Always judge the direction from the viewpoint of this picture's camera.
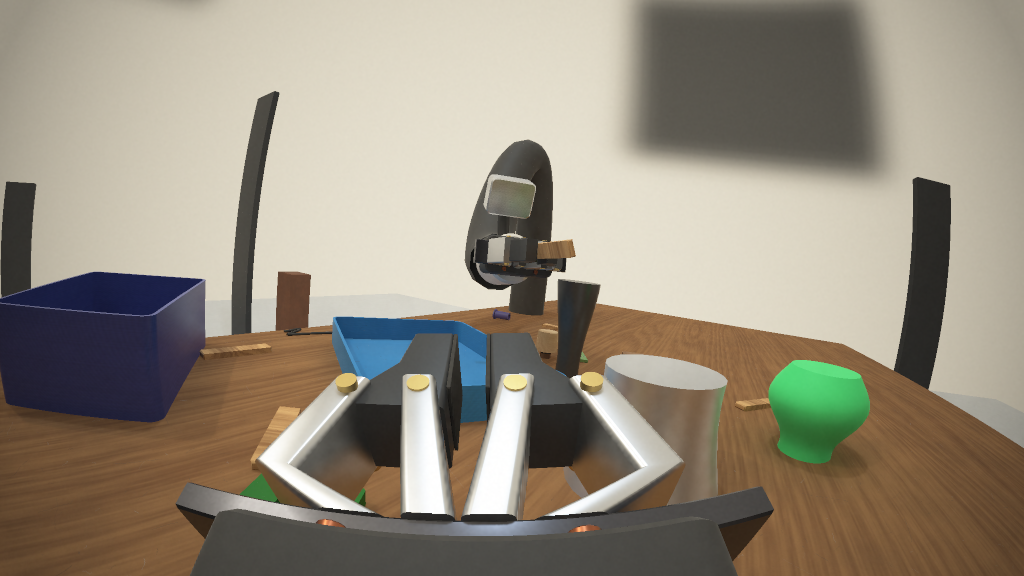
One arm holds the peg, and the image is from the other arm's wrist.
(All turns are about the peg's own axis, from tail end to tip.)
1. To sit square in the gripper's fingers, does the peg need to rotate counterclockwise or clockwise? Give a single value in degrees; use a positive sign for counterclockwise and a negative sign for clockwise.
-19.9
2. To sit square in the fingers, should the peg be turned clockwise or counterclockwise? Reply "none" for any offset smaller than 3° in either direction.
Clockwise
